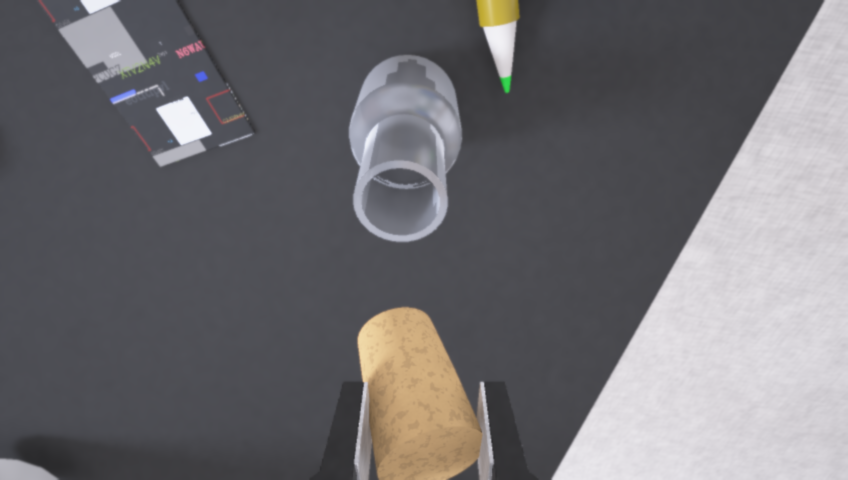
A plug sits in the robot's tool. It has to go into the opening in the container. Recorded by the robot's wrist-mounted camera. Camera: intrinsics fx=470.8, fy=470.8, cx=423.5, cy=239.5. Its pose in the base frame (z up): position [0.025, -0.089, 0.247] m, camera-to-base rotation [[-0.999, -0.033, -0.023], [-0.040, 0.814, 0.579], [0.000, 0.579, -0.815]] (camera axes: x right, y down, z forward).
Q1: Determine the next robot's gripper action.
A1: Swing the plug's back end 16° to the left and 2° toward the viewer, pivoting on its tip. Shift the plug 2 mm to the left and 26 mm toward the viewer. Then guide it straight in.
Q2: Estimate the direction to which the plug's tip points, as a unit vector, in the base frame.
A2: [0.27, -0.05, -0.96]
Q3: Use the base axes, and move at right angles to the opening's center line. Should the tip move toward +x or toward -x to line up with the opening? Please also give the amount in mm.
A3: 0 mm
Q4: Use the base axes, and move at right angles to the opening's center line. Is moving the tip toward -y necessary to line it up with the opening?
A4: Yes
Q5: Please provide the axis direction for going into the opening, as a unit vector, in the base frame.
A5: [0.00, 0.00, -1.00]
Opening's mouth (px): [400, 203]
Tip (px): [395, 334]
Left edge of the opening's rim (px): [361, 200]
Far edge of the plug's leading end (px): [393, 358]
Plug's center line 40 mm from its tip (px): [430, 451]
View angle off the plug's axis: 51°
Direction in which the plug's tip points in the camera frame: [-0.27, -0.61, 0.75]
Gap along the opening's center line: 39 mm
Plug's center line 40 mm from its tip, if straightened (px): [388, 451]
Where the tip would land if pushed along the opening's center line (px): [400, 260]
